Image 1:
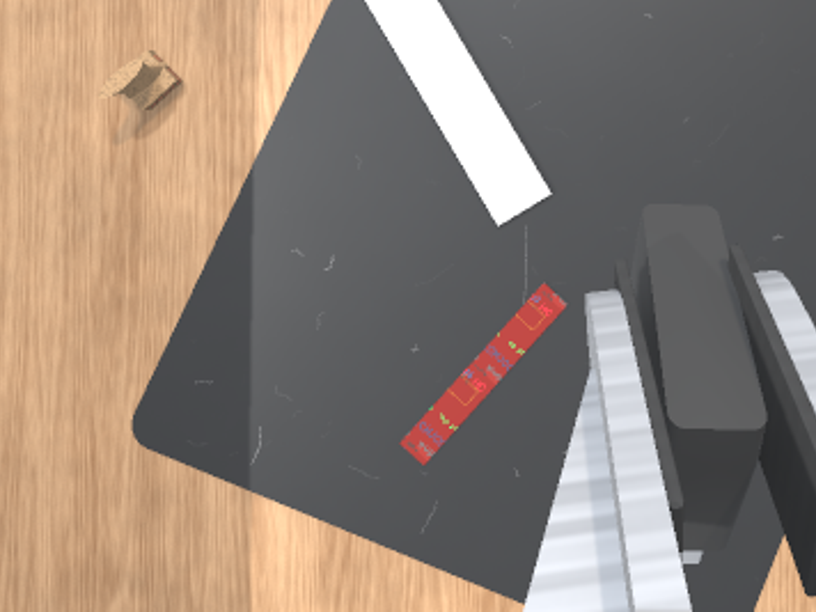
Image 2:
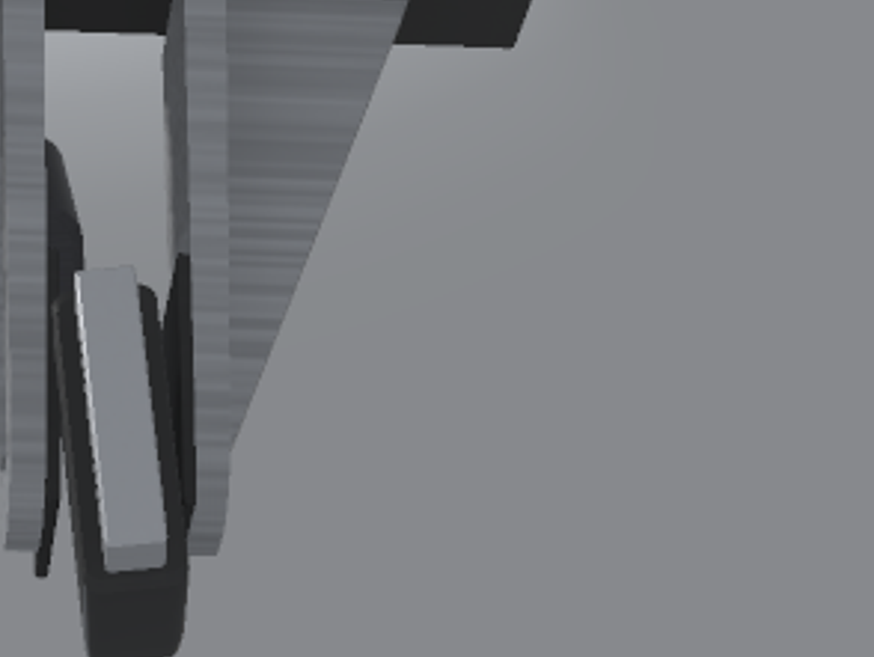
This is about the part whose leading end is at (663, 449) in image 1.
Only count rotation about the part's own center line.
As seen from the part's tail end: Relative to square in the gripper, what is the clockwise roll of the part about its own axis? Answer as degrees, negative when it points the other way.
+6
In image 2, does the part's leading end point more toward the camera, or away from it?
Toward
